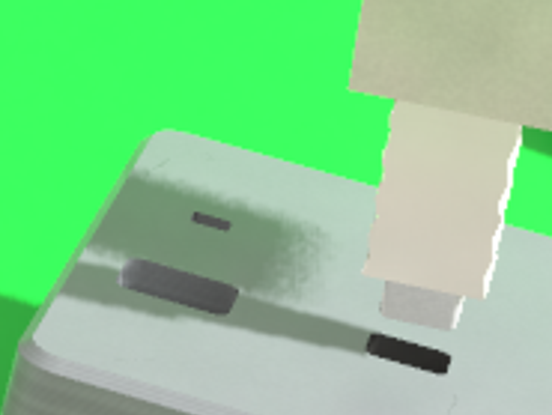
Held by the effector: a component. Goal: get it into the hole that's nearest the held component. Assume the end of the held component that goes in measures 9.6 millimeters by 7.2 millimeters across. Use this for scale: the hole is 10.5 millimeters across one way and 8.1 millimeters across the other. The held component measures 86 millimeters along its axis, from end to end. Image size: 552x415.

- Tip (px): (421, 307)
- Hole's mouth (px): (408, 353)
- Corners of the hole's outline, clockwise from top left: (371, 330), (452, 354), (445, 376), (363, 352)
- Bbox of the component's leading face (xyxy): [379, 283, 462, 332]
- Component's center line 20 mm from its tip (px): (446, 176)
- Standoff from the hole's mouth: 6.1 mm
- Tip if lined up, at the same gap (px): (422, 308)
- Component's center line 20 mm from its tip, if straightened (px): (467, 156)
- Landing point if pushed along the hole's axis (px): (407, 352)

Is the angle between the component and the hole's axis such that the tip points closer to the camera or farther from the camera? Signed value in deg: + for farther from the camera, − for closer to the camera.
+18

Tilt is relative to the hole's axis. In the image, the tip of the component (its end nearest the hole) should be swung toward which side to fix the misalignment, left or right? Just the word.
left

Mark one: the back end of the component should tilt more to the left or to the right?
right
